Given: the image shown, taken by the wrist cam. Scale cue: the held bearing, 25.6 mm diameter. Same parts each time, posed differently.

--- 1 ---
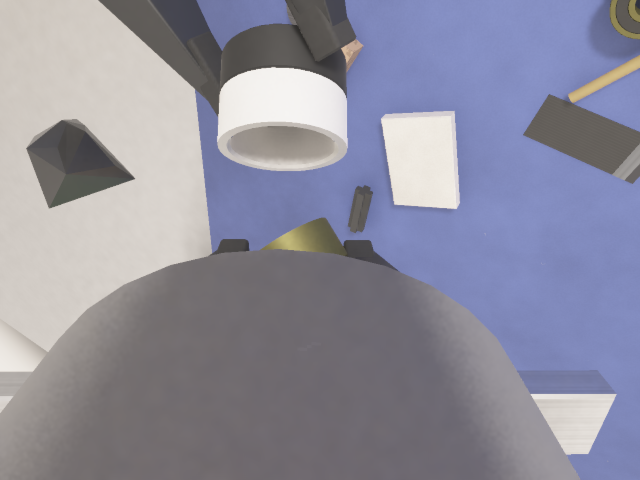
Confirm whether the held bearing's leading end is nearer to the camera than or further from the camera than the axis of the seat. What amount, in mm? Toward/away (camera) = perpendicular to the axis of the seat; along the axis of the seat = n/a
10.4 mm further
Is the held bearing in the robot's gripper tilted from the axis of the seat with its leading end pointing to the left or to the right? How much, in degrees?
31 degrees left
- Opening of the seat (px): (283, 150)

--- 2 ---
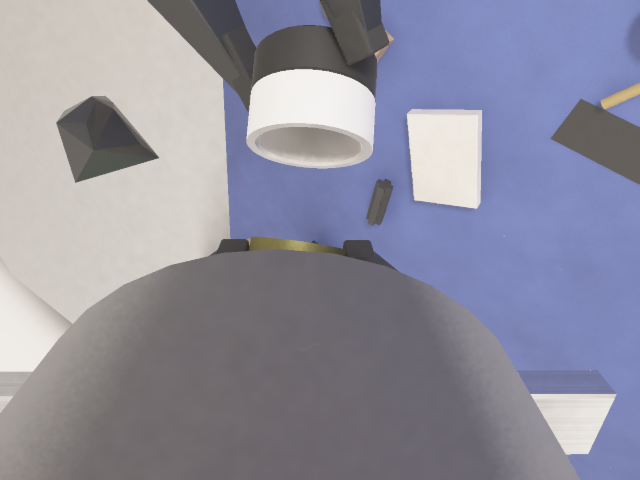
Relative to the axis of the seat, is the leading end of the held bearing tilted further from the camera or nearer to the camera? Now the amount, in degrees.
4 degrees nearer
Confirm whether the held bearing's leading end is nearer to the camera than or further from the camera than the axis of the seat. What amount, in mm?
7.5 mm further
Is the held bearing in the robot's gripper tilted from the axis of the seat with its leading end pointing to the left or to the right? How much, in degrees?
4 degrees right
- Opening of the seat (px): (309, 148)

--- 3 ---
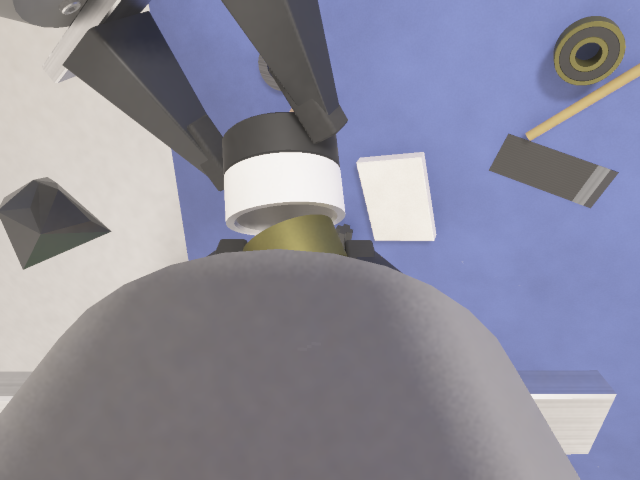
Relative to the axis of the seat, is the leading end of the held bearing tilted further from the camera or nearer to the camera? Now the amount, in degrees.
7 degrees further
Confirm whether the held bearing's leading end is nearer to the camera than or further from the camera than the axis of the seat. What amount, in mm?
0.2 mm nearer
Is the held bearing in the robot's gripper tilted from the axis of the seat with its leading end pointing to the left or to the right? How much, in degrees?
16 degrees left
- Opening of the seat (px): (286, 220)

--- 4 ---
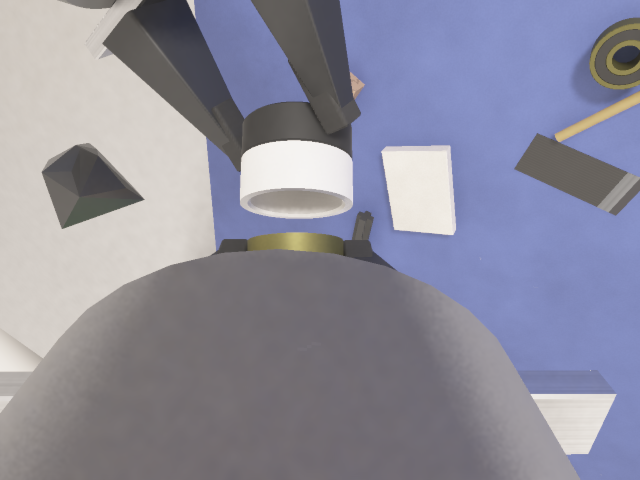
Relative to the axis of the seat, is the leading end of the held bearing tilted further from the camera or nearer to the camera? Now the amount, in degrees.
1 degree nearer
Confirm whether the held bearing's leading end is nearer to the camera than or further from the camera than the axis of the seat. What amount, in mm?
6.2 mm nearer
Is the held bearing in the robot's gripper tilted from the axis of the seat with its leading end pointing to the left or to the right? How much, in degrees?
1 degree left
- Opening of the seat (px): (296, 205)

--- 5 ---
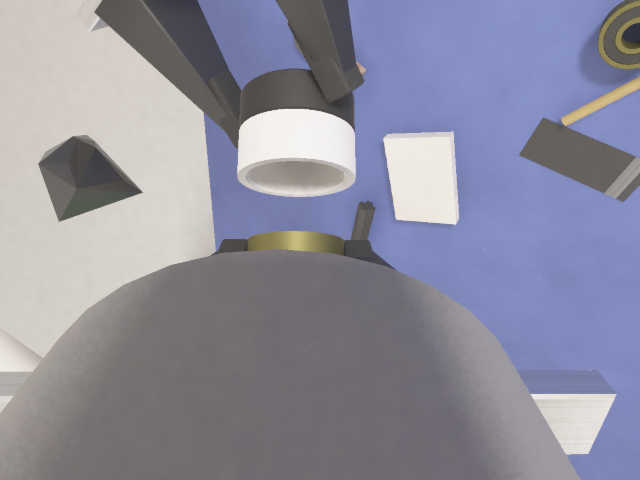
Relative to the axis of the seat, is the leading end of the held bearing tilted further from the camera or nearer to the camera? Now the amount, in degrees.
0 degrees
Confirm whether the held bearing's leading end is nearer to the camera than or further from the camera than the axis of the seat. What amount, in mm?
0.0 mm
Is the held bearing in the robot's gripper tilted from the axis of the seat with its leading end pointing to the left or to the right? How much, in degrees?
0 degrees
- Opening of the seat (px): (296, 179)

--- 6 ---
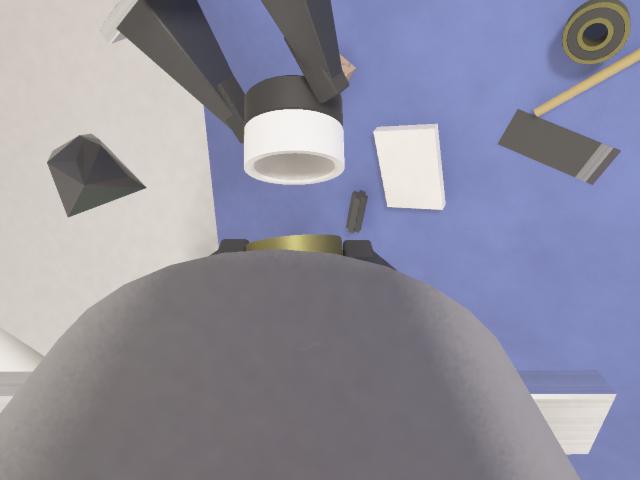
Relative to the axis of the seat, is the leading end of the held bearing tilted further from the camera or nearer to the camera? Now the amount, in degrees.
2 degrees nearer
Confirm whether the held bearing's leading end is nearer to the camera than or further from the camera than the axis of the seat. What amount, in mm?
19.1 mm nearer
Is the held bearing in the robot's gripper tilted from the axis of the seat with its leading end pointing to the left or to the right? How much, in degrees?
4 degrees left
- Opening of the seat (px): (294, 169)

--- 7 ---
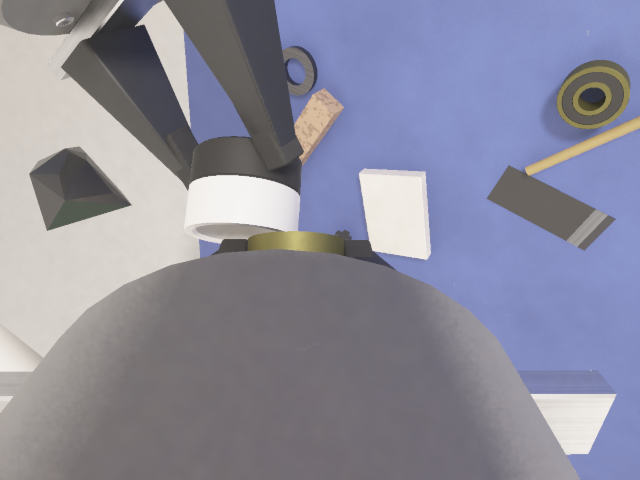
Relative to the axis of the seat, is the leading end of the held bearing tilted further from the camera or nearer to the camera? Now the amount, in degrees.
0 degrees
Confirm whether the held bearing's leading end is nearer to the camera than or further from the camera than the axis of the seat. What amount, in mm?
11.2 mm nearer
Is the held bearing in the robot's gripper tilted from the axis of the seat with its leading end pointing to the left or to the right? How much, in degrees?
3 degrees left
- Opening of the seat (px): (241, 236)

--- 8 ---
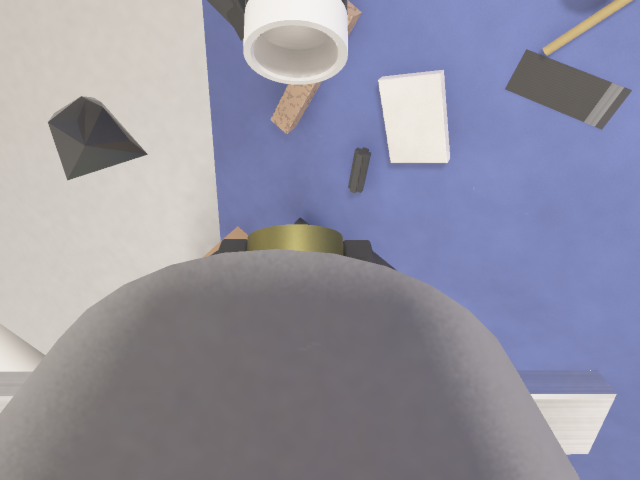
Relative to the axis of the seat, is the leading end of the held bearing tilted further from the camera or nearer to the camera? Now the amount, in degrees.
6 degrees further
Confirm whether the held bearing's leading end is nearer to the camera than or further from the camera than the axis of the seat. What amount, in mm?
6.7 mm nearer
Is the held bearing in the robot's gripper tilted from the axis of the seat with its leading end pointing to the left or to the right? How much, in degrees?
1 degree left
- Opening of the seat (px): (295, 56)
